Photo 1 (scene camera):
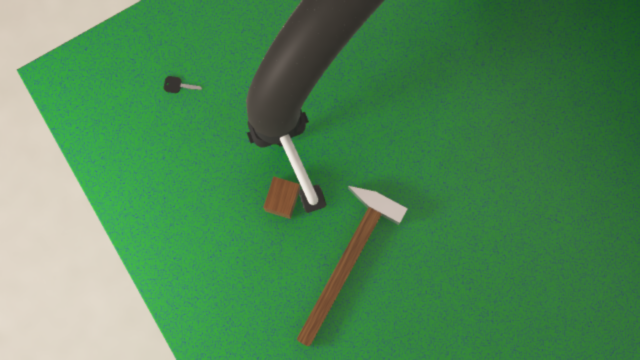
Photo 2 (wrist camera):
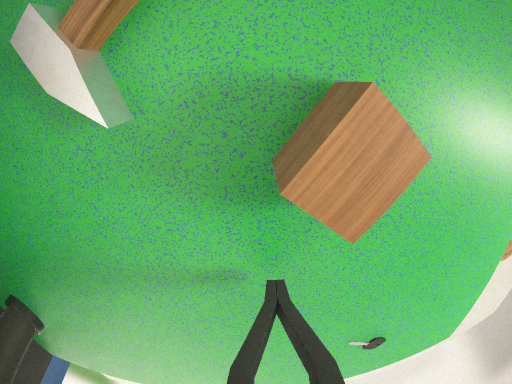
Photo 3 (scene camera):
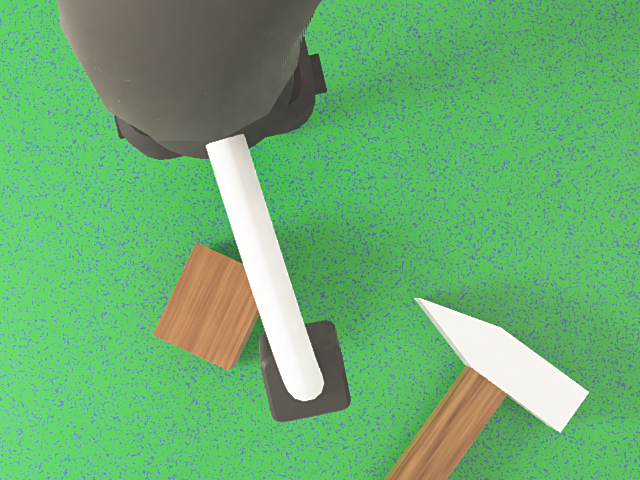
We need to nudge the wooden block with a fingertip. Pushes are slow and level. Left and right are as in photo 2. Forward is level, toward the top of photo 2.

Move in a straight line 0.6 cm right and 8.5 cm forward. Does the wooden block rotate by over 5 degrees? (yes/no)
yes
